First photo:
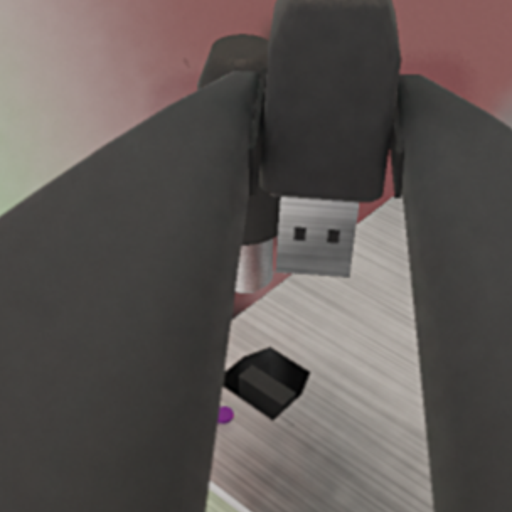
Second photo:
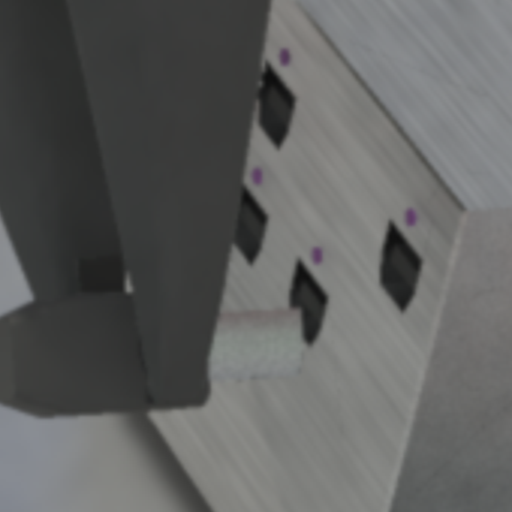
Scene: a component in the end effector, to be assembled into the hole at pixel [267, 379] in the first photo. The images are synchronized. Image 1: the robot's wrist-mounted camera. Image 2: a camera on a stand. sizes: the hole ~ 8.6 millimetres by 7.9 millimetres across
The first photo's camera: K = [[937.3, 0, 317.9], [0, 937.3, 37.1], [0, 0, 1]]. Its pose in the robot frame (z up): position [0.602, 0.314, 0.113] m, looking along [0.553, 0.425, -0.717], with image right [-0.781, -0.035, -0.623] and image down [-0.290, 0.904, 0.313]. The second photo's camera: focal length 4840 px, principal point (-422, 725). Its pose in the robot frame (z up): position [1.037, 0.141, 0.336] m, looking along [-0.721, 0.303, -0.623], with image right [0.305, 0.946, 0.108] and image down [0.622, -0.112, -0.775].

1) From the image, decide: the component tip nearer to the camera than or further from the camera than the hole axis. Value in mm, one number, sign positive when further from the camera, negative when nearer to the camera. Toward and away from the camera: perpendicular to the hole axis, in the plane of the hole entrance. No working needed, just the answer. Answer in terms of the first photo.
7
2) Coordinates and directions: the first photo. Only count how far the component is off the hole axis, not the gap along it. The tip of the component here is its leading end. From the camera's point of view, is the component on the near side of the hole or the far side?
The far side.
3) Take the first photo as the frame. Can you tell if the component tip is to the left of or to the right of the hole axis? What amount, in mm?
right, 5 mm
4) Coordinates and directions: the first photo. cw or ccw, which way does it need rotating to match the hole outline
cw
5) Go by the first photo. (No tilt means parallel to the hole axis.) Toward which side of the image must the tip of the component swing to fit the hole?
Right
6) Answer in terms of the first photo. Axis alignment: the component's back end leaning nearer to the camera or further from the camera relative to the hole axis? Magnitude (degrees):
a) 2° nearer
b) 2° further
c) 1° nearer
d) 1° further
a
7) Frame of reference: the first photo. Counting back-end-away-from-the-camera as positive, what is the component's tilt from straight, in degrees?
-2 degrees
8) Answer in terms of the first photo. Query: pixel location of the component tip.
(313, 254)
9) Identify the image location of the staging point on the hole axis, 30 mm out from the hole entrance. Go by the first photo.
(270, 144)
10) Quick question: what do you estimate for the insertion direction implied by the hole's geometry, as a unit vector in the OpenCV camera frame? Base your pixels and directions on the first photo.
[-0.03, 0.90, 0.43]
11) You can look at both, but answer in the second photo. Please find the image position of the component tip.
(288, 343)
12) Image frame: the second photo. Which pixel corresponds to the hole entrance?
(398, 269)
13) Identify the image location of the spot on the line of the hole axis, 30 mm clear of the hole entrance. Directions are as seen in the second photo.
(148, 292)
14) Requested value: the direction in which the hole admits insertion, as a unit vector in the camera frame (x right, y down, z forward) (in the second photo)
[0.95, -0.11, 0.30]
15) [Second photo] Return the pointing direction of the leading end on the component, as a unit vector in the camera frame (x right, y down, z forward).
[0.96, -0.08, 0.26]
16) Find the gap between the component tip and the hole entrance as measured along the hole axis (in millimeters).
12 mm
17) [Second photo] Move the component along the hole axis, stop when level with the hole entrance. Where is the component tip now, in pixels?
(385, 334)
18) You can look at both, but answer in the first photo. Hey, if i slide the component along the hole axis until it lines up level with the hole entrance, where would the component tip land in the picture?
(310, 336)
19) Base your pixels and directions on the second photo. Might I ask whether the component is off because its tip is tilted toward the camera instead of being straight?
Yes
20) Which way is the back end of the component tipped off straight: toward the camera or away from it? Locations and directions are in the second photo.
The back end is tipped away from the camera.
